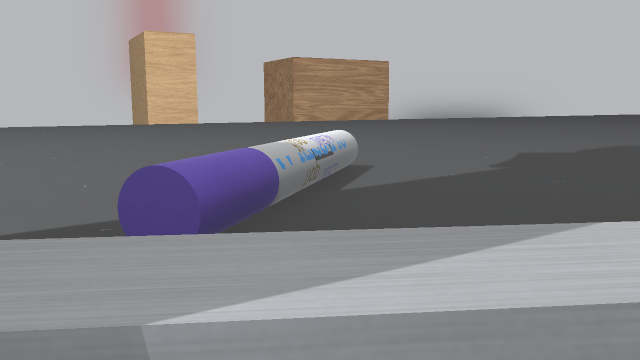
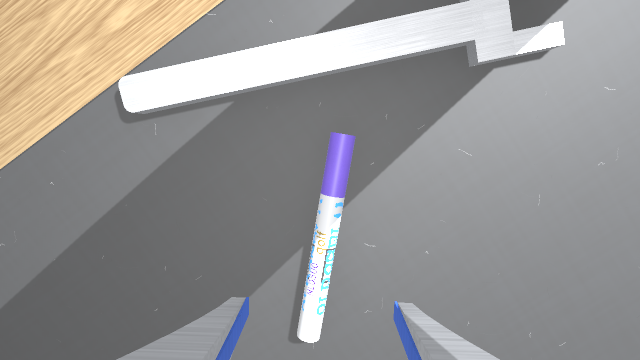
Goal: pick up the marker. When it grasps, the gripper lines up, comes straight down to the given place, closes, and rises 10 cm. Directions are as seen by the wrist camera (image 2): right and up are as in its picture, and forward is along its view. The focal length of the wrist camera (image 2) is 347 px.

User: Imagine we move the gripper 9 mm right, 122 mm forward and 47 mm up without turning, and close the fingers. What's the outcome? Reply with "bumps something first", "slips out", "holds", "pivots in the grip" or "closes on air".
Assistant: holds

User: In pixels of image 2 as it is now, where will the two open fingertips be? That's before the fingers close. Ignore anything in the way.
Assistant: (301, 164) and (367, 166)

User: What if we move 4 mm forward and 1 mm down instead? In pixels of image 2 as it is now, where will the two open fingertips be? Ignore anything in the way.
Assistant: (252, 304) and (390, 309)

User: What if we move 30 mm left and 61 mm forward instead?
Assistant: (212, 258) and (302, 261)
